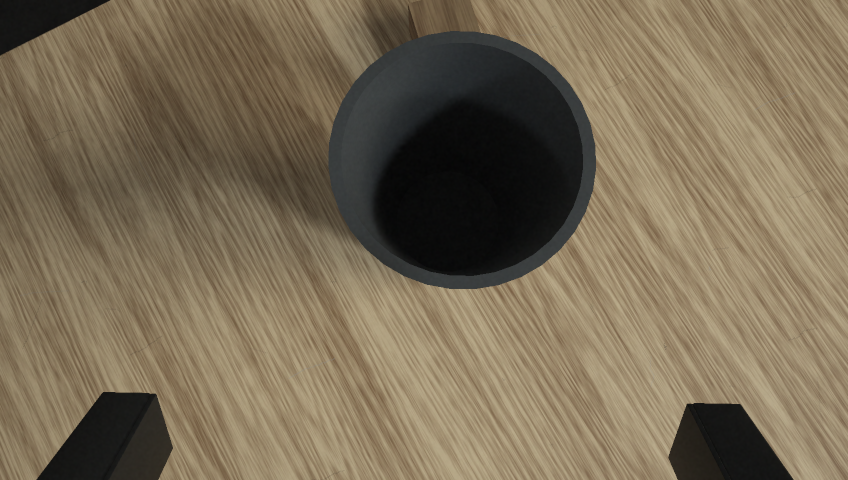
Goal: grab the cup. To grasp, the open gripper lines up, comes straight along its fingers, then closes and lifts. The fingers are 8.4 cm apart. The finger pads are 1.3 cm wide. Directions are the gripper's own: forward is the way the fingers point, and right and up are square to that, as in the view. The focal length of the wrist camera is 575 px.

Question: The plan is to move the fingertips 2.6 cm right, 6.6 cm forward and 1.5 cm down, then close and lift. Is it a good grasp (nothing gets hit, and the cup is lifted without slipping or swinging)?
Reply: No.

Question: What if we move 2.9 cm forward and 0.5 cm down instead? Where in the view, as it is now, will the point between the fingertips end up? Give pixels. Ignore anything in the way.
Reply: (422, 332)

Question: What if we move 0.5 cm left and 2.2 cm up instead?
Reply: (391, 318)

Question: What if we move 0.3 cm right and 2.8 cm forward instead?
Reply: (438, 319)

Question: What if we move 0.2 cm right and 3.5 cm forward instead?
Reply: (431, 297)
